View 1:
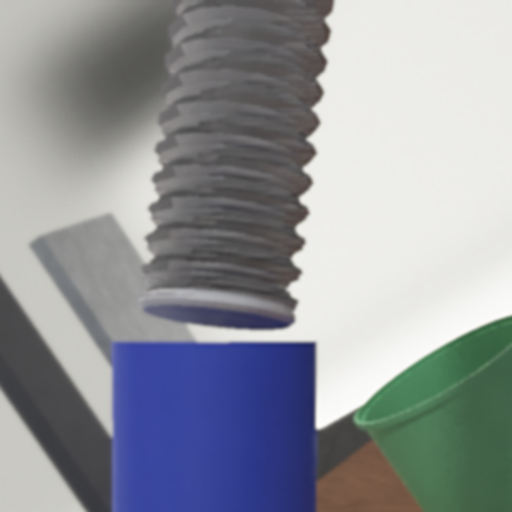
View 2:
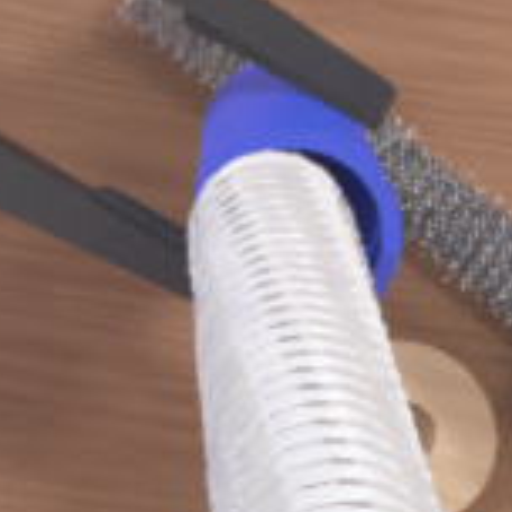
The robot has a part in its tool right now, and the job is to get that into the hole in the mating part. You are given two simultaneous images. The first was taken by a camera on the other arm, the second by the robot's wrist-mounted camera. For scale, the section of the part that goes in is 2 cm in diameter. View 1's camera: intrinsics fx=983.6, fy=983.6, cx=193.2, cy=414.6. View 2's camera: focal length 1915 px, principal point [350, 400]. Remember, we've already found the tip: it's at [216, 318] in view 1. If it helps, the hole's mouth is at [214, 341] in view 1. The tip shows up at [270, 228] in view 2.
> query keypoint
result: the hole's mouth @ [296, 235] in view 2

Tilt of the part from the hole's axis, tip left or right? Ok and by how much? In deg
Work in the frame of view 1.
Left, 7 deg
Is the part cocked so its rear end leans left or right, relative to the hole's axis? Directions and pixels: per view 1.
Right
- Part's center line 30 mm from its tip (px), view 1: [245, 74]
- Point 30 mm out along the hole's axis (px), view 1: [214, 94]
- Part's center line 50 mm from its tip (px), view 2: [302, 403]
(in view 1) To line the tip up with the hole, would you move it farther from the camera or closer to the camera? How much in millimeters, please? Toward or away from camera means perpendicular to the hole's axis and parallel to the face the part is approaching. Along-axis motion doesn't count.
Farther, 4 mm
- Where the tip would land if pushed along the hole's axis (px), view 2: [269, 223]
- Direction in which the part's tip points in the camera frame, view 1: [-0.12, 0.99, -0.04]
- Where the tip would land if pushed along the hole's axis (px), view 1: [216, 341]
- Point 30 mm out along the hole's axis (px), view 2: [305, 289]
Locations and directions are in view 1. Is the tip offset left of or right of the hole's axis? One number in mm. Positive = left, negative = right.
0
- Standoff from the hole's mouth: 3 mm
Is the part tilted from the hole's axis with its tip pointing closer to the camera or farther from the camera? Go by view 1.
Closer
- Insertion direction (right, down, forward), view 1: [0.00, 1.00, 0.07]
